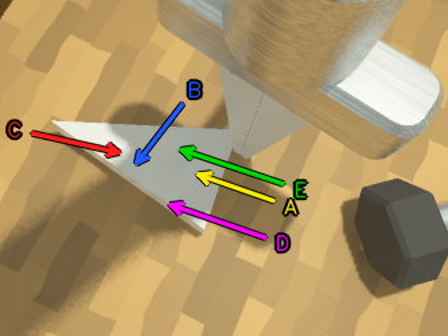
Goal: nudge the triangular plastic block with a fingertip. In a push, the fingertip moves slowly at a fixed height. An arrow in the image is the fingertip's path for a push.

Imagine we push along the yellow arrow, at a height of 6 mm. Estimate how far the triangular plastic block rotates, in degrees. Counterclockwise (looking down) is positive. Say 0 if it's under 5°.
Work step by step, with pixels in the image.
The push goes from (273, 200) to (198, 174).
In the image, it goes mostly left.
The center of mass is at (164, 163).
The push's line passes through the center of mass.
Pushing left, through the center of mass, slides it with almost no turn.
Answer: 0
